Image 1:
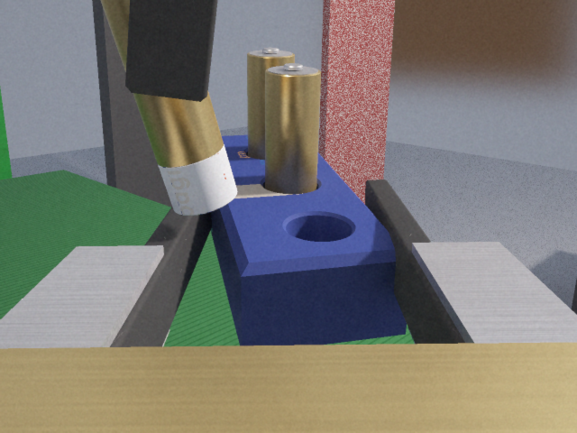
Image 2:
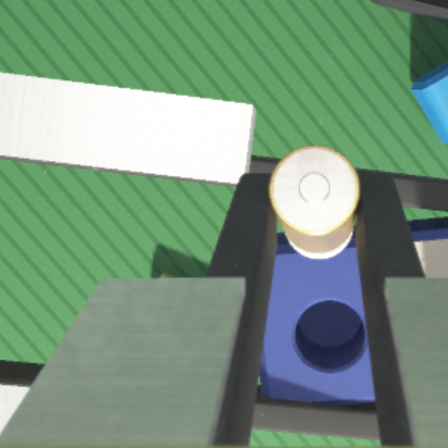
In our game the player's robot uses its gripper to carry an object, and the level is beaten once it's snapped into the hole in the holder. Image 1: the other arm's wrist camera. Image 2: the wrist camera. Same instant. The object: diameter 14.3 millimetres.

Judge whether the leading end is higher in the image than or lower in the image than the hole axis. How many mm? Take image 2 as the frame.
25.7 mm higher
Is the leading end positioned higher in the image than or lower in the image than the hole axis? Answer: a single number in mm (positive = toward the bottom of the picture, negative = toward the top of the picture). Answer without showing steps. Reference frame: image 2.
-25.7
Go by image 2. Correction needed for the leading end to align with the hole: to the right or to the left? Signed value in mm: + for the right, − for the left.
+2.4
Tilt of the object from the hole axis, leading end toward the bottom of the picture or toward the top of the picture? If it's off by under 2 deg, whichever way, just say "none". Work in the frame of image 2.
Down
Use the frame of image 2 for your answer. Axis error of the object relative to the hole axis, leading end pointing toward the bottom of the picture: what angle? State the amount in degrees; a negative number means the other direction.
+14
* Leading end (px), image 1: (205, 201)
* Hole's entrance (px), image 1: (319, 225)
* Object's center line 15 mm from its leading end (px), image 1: (185, 136)
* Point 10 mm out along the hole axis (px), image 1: (320, 185)
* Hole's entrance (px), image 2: (330, 335)
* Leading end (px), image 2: (319, 224)
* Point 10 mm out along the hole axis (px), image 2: (330, 347)
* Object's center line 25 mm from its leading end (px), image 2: (317, 209)
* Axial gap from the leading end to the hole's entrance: 8.0 mm
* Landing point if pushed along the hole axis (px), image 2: (319, 219)
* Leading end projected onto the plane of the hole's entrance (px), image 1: (207, 234)
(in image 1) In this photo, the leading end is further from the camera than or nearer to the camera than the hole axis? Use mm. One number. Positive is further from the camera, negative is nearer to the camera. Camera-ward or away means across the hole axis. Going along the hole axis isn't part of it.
-4.7
